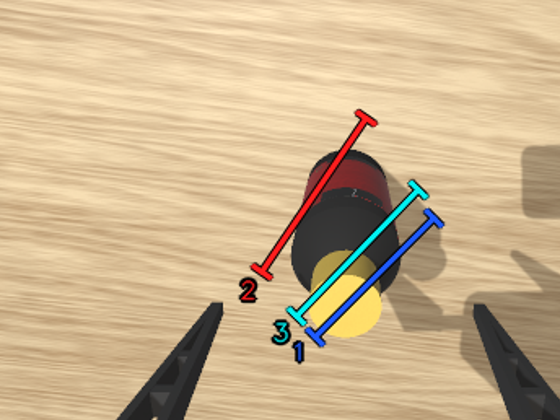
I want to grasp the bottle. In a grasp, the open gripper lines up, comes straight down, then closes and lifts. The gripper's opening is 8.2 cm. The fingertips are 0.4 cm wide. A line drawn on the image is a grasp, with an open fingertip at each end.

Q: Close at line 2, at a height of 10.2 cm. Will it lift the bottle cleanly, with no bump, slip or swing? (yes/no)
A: no
